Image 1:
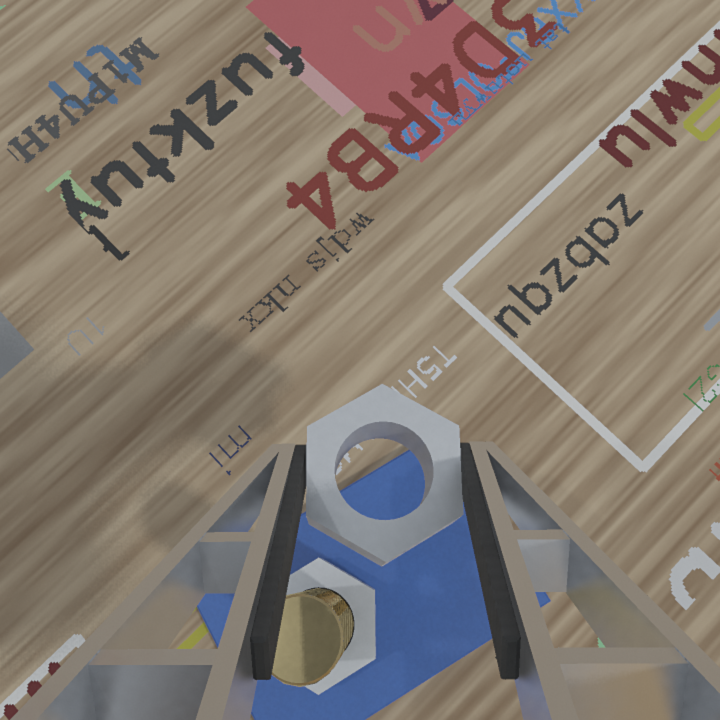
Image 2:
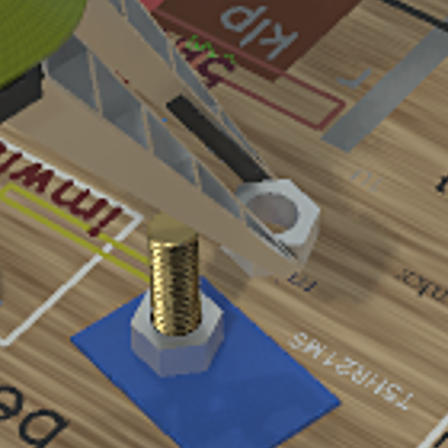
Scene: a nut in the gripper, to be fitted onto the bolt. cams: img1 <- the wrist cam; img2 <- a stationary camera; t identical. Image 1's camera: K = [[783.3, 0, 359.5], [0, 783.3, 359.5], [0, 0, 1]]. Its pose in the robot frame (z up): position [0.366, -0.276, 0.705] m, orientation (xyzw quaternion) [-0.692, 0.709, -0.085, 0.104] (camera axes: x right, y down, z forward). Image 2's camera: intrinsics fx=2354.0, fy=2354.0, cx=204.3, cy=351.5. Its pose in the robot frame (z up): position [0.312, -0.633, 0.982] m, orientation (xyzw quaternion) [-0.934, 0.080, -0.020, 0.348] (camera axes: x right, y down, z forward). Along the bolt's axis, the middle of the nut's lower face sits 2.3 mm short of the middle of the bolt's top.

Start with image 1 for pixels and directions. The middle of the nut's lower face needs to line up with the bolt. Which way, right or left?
Left
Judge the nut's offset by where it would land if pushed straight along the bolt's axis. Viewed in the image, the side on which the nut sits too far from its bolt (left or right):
Right
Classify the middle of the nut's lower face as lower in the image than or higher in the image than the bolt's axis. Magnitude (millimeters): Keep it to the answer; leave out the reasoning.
20 mm higher
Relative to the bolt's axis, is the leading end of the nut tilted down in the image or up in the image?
Down
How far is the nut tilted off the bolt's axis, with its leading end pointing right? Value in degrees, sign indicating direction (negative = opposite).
-3.2
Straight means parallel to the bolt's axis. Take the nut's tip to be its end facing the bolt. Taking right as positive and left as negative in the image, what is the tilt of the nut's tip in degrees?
-3.2°
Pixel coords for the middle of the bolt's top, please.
(299, 639)
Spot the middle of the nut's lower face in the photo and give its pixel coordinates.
(380, 482)
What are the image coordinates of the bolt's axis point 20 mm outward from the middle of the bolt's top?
(280, 653)
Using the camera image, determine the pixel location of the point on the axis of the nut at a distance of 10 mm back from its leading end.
(384, 470)
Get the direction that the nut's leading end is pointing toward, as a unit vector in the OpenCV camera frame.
[-0.03, 0.31, 0.95]
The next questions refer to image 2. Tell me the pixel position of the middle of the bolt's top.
(172, 226)
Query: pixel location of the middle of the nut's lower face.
(268, 243)
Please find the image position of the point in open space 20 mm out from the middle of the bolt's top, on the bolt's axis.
(170, 164)
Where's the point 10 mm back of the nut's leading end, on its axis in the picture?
(271, 214)
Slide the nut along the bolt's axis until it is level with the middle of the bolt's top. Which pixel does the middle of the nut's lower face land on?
(268, 250)
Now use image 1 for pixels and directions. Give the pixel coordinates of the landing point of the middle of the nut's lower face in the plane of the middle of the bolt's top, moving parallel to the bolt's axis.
(380, 484)
